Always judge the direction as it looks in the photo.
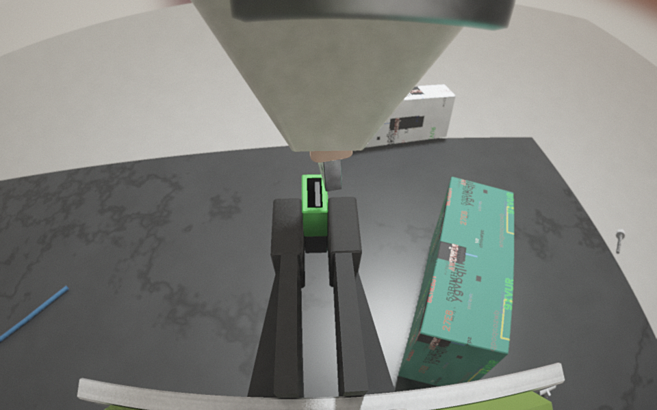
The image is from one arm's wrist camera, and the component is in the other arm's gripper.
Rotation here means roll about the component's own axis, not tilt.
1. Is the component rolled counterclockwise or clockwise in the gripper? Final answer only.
counterclockwise

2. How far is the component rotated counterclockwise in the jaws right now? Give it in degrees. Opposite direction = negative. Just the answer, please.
9
